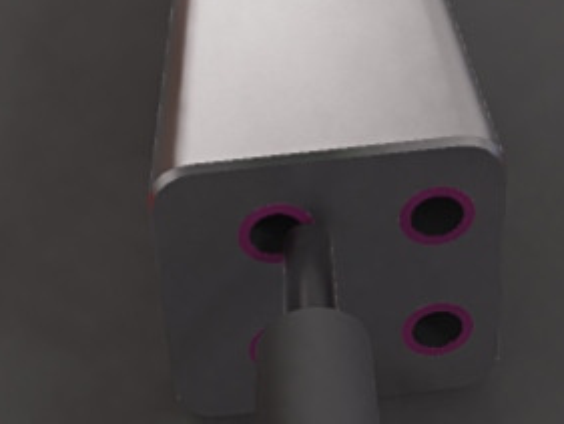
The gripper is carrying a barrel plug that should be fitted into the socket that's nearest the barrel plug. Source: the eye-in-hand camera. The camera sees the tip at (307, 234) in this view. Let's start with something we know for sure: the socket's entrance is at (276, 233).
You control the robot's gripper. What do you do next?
Move the barrel plug 3.4 mm left. Then push it straight in.
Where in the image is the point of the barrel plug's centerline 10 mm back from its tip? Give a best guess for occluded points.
(312, 336)
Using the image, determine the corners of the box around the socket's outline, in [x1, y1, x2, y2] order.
[249, 212, 304, 254]
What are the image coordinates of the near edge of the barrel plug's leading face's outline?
(306, 221)
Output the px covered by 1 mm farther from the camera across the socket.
6.6
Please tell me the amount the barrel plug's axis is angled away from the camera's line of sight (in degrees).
54.3
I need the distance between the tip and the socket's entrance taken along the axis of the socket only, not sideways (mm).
0.2
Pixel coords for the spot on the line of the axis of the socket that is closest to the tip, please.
(276, 235)
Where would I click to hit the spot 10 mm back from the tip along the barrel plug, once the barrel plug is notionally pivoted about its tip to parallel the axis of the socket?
(315, 336)
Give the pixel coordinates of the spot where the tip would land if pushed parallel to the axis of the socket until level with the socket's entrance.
(306, 232)
